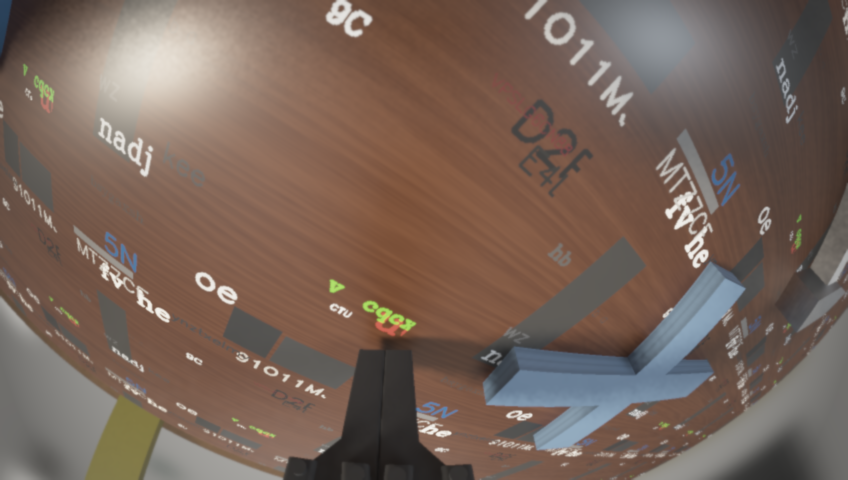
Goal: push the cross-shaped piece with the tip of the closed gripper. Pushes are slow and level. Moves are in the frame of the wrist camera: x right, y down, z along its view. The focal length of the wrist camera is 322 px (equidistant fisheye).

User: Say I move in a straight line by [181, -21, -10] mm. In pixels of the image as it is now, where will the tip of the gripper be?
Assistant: [762, 283]

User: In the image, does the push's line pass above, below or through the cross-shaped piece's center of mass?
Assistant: Above it

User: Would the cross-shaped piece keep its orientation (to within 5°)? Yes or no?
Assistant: No
